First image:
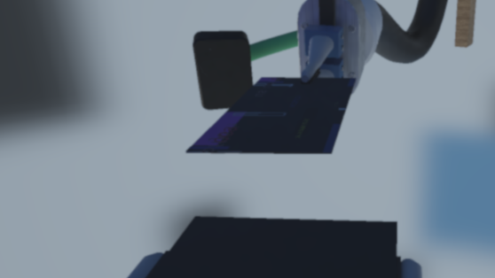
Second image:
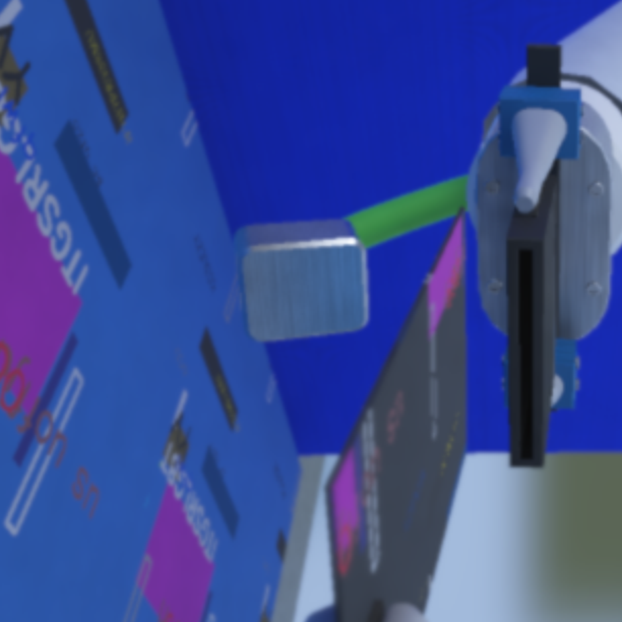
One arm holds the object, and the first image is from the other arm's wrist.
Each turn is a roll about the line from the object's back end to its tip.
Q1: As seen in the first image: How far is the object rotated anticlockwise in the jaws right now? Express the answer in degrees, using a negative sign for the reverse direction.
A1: 3
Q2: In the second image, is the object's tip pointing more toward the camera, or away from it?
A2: Away
